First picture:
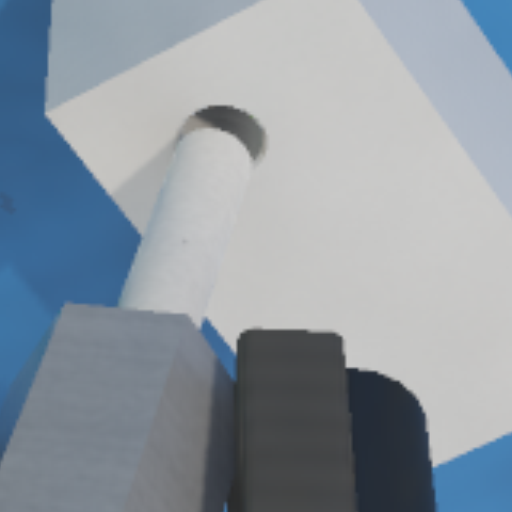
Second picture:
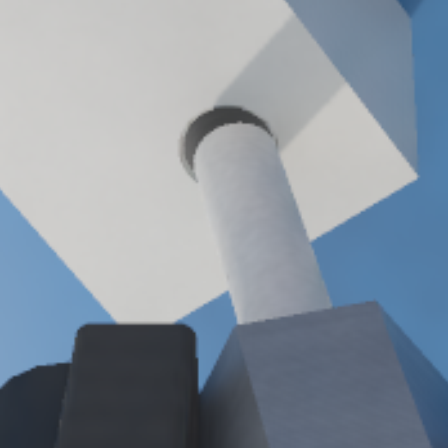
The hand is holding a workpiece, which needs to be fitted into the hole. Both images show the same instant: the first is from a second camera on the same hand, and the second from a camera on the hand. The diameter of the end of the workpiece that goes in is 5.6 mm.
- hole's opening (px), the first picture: (220, 143)
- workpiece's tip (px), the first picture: (212, 162)
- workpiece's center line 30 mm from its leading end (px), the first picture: (121, 422)
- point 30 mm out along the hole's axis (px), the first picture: (228, 425)
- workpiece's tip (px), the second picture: (236, 160)
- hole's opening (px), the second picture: (228, 149)
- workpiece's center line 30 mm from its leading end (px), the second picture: (324, 439)
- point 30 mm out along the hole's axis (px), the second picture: (204, 410)
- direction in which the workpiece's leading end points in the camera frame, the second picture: [-0.20, -0.57, 0.80]
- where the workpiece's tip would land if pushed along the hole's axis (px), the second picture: (237, 146)
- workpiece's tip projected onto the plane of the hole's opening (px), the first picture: (212, 145)
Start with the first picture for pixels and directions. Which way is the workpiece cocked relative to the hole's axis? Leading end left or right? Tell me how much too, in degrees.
right, 11.4 deg
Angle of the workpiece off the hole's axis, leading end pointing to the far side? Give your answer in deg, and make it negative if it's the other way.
3.4
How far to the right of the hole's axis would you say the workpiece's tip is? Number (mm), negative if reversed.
-1
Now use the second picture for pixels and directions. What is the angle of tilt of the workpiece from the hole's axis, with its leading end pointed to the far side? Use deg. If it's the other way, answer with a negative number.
-1.3
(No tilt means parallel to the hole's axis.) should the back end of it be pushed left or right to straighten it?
left
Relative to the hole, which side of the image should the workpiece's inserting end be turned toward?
Right
